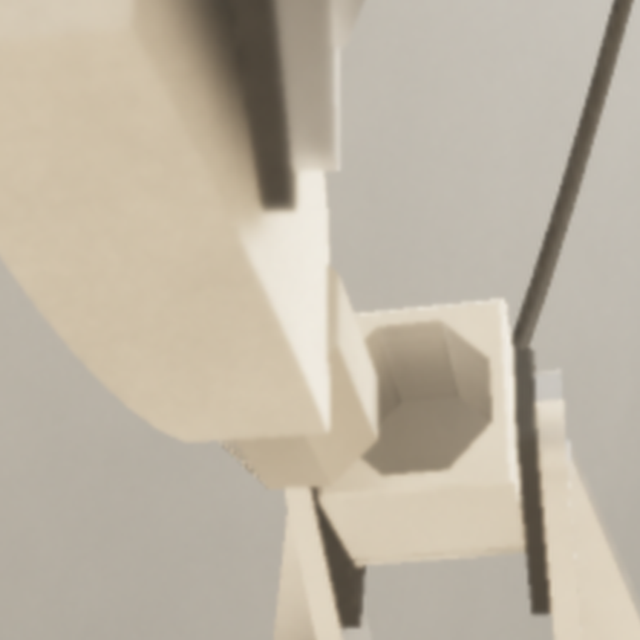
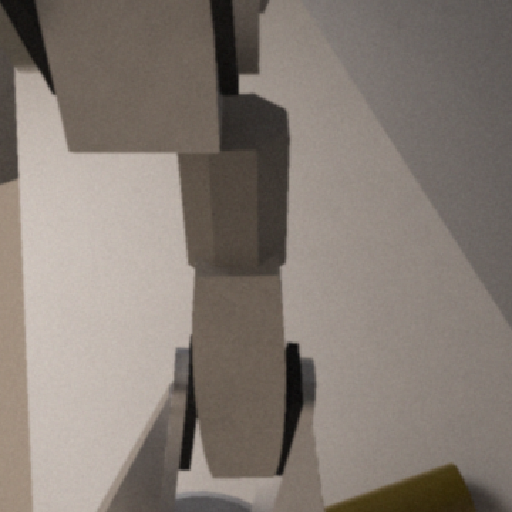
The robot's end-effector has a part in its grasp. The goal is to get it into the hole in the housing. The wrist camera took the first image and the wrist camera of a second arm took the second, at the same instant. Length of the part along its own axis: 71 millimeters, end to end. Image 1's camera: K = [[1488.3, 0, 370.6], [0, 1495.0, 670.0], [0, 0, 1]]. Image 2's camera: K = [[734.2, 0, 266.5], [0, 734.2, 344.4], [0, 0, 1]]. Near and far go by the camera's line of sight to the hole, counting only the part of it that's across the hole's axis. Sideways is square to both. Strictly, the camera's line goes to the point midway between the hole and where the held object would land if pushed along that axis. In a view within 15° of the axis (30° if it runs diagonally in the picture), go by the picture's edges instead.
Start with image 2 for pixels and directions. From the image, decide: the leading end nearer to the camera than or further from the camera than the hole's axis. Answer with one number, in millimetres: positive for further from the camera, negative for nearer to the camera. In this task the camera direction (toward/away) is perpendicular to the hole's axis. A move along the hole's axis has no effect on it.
-2
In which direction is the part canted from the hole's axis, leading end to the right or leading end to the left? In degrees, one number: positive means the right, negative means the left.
0
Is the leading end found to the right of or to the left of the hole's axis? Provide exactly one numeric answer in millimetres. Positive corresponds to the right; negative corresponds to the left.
10
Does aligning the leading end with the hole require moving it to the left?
Yes
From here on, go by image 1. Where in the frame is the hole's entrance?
(411, 397)
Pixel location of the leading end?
(301, 416)
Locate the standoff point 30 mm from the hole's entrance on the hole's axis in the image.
(362, 240)
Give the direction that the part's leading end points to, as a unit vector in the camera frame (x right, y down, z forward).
[0.15, 0.21, 0.97]
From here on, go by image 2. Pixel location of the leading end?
(232, 120)
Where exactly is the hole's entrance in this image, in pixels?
(152, 115)
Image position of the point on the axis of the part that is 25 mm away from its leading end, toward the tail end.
(237, 266)
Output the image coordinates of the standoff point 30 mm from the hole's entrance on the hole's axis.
(173, 285)
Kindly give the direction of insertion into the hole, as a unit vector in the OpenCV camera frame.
[0.00, -0.68, -0.74]
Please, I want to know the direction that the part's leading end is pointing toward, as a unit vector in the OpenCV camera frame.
[0.00, -0.68, -0.74]
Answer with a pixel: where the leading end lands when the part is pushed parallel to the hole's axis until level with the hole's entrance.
(232, 119)
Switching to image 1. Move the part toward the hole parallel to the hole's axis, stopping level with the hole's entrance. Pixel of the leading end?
(302, 417)
